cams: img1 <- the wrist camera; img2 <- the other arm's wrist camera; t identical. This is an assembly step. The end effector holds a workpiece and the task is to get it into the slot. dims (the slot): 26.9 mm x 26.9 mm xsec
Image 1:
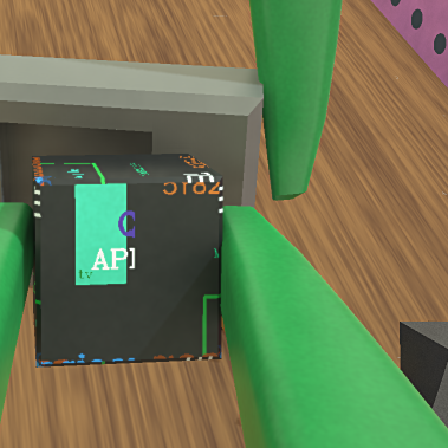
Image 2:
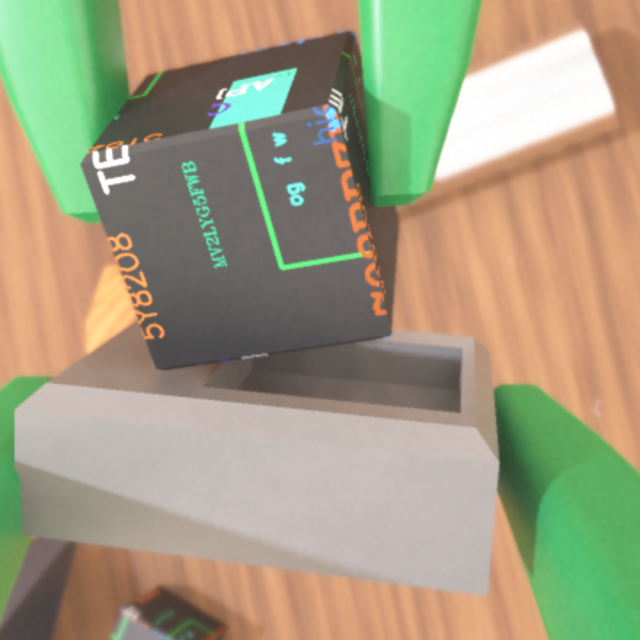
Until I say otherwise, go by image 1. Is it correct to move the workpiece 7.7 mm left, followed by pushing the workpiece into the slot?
Not yet. Swing the workpiece's tail end 8° left and 23° away from the camera, pivoting on its leading end. Then make that move, and slide it straight in.
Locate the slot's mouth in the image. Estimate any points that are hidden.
[75, 196]
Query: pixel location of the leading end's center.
[110, 231]
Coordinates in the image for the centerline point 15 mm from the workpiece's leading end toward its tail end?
[121, 252]
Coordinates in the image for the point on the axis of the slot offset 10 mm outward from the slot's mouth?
[64, 225]
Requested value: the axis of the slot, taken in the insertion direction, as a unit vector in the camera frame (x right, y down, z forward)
[0.14, -0.38, 0.91]
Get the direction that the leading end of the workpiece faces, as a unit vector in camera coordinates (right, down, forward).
[-0.12, -0.07, 0.99]
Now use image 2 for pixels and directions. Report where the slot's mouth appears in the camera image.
[344, 365]
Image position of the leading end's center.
[287, 296]
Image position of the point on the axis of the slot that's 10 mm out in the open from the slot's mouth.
[349, 280]
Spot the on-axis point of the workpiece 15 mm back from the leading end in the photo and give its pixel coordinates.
[254, 181]
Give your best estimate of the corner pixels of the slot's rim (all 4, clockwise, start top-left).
[253, 328], [462, 347], [460, 413], [202, 386]
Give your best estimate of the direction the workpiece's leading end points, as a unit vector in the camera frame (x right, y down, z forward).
[0.25, 0.86, 0.43]
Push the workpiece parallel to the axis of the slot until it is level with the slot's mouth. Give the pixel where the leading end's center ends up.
[284, 354]
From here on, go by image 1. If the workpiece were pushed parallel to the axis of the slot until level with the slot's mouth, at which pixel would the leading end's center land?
[116, 209]
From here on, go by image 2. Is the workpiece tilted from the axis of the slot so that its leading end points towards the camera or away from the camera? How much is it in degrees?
18° away
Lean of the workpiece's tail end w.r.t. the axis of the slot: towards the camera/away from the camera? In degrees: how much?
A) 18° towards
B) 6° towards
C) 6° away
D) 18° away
A
